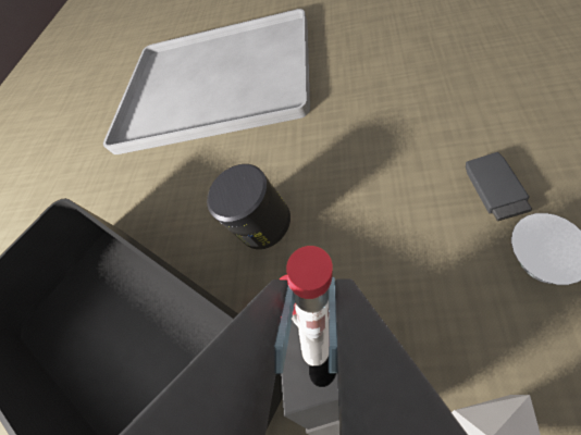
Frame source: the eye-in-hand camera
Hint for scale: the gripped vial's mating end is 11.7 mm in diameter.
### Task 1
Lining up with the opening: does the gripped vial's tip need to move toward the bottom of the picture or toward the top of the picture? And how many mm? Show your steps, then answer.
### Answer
Tip at (315,350), opening at (322,369)
Gap along the axis ≈ 9.7 mm
Pushed straight in, it lands at (321,357)
Its miss has a component of 12.0 px toward the top of the picture
Scale that way ≈ 2.59 px/mm
Offset = 12.0 / 2.59 = 4.6 mm
Final answer: 4.6 mm down

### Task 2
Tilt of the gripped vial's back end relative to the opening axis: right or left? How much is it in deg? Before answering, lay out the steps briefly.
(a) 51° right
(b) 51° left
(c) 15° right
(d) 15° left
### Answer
Tip at (315,350)
50 mm back along its center line: (312,302)
If it were straight, that would be at (275,306)
The difference has a component of 35.0 px right
At about 2.71 px/mm, that's 35.0 / 2.71 = 12.9 mm
Its back end leans asin(12.9 / 50) = 15° that way, so its tip points left
Final answer: c

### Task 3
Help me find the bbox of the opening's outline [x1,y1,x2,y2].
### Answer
[308, 352, 337, 387]

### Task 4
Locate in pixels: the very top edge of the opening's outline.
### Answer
(323,352)

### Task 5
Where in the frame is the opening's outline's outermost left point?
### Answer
(308,370)

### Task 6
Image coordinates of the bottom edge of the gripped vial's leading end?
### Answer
(315,364)

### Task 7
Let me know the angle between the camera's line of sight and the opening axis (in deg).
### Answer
21

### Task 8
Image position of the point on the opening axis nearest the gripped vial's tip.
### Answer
(316,362)
